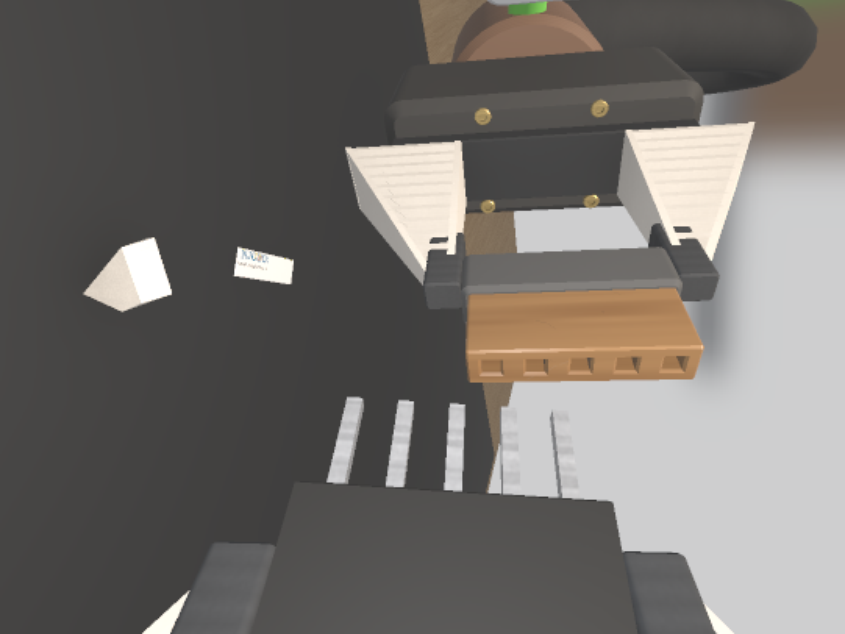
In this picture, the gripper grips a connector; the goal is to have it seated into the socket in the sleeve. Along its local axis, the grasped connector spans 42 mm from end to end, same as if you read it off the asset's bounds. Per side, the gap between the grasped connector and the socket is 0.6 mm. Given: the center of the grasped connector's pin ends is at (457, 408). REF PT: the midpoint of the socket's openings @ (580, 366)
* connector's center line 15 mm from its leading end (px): (452, 508)
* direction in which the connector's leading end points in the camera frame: [0.05, -0.67, 0.74]
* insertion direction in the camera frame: [0.05, -0.60, 0.80]
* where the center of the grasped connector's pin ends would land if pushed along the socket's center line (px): (460, 351)
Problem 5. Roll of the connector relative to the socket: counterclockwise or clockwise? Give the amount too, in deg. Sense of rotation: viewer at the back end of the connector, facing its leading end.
8° clockwise
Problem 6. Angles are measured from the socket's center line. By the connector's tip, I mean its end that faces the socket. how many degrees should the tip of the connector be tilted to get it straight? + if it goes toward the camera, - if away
-5°
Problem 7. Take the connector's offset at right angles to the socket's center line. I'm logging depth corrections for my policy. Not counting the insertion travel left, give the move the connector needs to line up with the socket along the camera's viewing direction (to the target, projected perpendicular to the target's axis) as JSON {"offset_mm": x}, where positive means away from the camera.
{"offset_mm": 5.5}
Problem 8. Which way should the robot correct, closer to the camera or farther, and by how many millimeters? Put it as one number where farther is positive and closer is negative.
+5.5 mm
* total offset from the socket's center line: 21.7 mm
